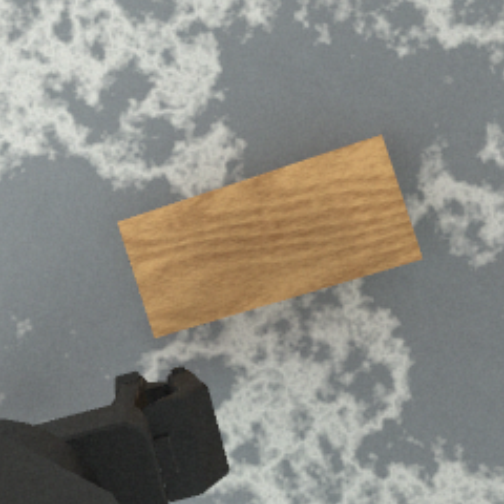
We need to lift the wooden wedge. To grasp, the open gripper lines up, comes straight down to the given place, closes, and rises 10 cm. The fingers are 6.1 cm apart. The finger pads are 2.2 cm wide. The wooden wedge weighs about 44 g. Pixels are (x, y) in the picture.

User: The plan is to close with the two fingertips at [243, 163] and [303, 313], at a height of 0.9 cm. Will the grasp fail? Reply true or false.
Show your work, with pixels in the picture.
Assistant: Way in: clear.
The fingers overlap it by 1.1 cm from their tips.
Width at the pads: 4.7 cm
Once gripped, the pads press on it head-on.
Weight: about 44 g
Center of mass: [295, 229], 0.9 cm horizontally from the middle of where it's gripped
The pads can hold that.
Answer: false
